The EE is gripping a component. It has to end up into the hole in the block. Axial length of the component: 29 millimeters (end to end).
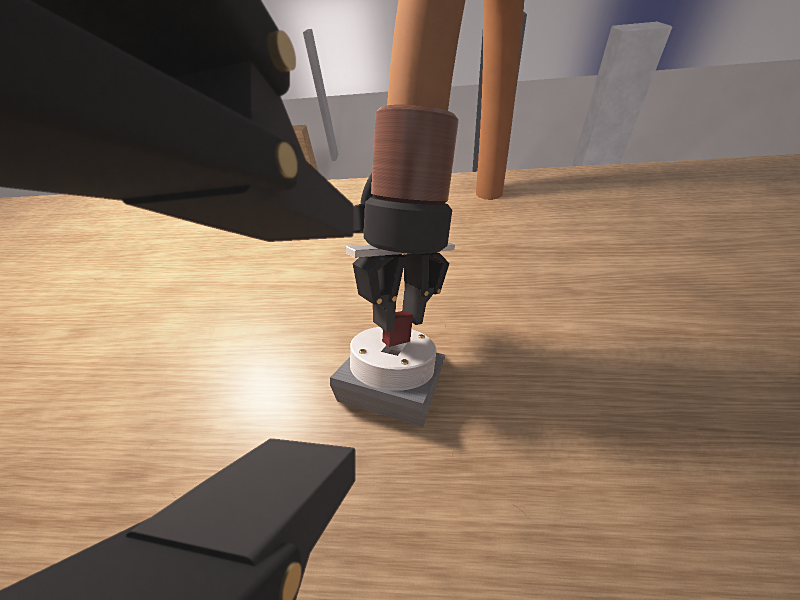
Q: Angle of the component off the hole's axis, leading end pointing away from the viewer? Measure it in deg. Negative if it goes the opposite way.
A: -1

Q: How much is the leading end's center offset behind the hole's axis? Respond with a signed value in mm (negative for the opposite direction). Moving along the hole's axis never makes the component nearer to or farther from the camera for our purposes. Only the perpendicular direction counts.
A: 1.4

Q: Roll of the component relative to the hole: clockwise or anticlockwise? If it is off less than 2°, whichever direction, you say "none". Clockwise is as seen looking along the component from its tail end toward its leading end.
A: clockwise

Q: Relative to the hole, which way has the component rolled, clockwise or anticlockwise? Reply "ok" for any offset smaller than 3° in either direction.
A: clockwise

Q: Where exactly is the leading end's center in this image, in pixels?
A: x=396, y=342

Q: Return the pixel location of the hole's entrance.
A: x=394, y=346

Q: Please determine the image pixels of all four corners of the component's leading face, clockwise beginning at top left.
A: x=383, y=342, x=402, y=337, x=409, y=341, x=389, y=347

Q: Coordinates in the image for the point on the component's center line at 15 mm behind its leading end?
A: x=397, y=327

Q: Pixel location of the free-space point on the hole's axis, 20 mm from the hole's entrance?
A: x=396, y=327

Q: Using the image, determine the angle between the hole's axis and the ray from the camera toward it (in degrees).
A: 61

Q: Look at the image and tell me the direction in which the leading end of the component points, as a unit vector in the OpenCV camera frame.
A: [-0.09, 0.93, 0.35]

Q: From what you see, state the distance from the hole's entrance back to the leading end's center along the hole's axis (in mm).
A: 4.2

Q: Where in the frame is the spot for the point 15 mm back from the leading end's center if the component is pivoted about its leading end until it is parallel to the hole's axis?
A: x=397, y=327

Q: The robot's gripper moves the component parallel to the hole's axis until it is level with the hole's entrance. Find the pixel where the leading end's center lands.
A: x=395, y=346
